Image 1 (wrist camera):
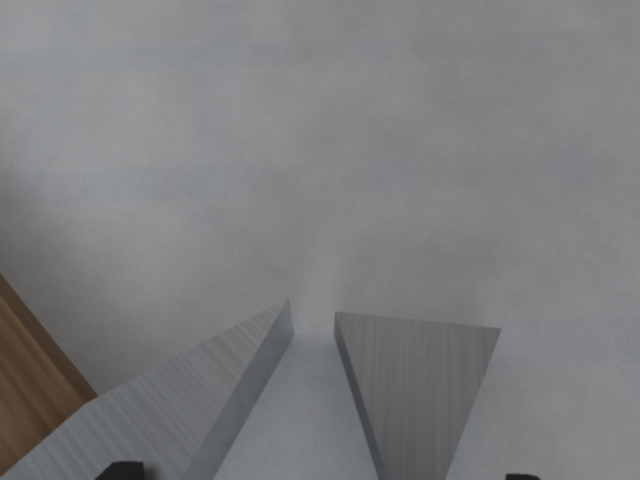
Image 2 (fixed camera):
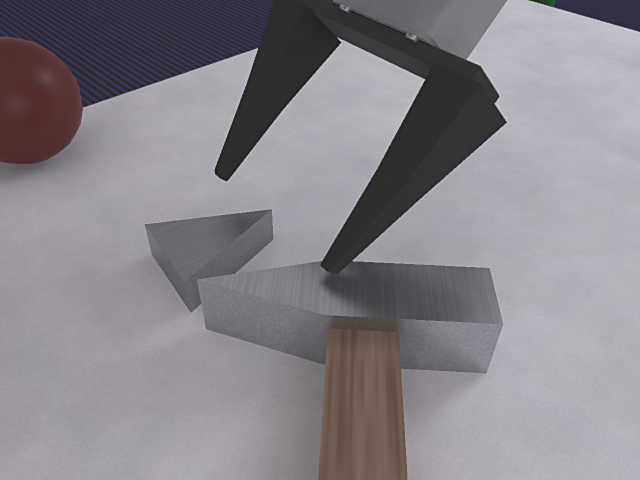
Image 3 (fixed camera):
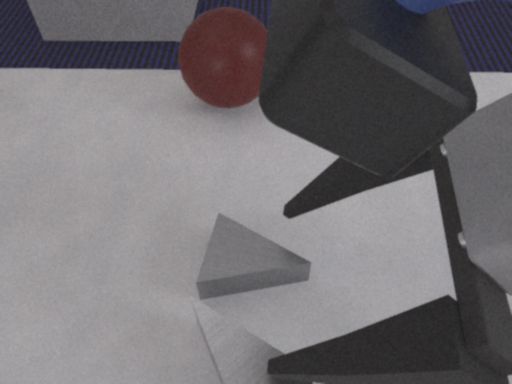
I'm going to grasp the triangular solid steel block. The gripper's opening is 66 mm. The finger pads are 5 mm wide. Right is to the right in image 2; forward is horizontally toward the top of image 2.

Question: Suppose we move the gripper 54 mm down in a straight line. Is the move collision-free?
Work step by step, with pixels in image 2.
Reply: Path of the gripper's tip: (268, 219) to (274, 313)
Height above the table: 29 mm to -24 mm
After 3 mm, a finger hits the hammer at (326, 272).
Answer: No
